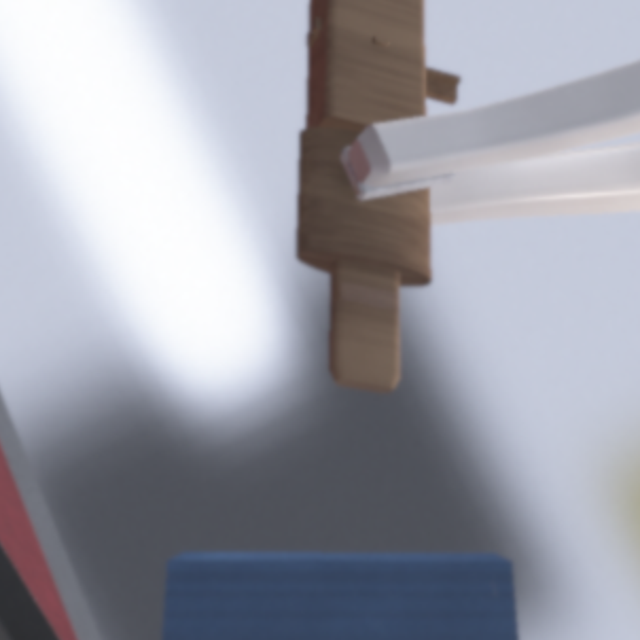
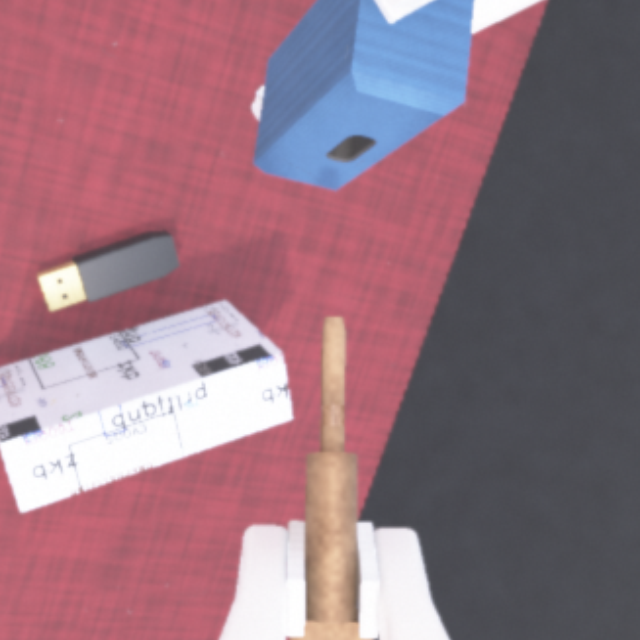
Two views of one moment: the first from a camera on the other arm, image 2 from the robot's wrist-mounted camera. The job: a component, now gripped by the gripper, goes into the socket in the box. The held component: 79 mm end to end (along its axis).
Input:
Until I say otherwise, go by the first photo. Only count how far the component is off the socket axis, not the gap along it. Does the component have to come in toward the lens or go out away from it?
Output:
in
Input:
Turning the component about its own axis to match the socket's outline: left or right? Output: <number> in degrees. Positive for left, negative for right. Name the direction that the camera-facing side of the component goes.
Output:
20
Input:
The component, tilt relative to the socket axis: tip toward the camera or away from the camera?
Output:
Away
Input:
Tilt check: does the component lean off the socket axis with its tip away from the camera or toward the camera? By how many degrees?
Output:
Away, 6°
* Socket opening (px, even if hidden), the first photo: (337, 568)
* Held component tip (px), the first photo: (364, 386)
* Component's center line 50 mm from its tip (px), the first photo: (365, 79)
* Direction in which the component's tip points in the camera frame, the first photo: [-0.02, 0.94, -0.34]
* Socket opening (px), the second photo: (350, 149)
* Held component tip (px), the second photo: (333, 322)
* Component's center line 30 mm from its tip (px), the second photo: (330, 551)
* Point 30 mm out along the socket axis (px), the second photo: (324, 355)
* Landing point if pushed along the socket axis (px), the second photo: (356, 139)
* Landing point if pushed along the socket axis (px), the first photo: (368, 570)
